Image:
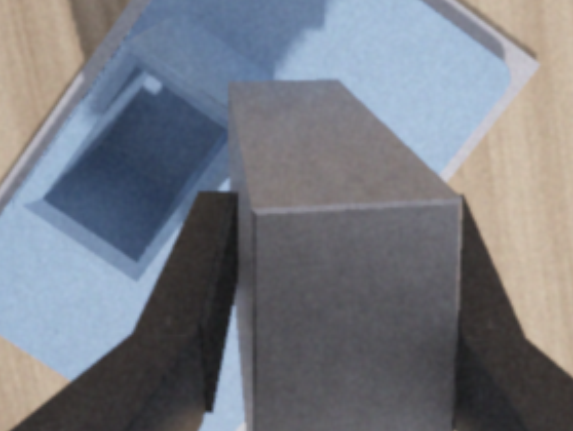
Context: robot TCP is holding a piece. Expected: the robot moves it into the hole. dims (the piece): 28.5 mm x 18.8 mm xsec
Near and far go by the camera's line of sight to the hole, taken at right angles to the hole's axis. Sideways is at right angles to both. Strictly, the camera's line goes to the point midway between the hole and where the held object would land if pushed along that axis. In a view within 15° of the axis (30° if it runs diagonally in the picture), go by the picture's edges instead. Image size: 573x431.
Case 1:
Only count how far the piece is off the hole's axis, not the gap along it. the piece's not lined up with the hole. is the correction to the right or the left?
to the left
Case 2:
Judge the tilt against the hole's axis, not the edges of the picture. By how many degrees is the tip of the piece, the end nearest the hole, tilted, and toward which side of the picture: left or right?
8° to the left
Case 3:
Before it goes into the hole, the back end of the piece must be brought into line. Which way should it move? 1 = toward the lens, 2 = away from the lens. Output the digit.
2
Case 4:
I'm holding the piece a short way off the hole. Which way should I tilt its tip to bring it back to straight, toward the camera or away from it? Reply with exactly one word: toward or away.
toward
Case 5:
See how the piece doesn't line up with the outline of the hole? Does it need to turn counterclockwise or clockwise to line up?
clockwise
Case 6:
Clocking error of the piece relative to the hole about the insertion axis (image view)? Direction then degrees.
CCW 36 deg
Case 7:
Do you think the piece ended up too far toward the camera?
Yes
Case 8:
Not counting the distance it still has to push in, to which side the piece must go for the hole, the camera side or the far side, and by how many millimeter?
To the far side, 15 mm.
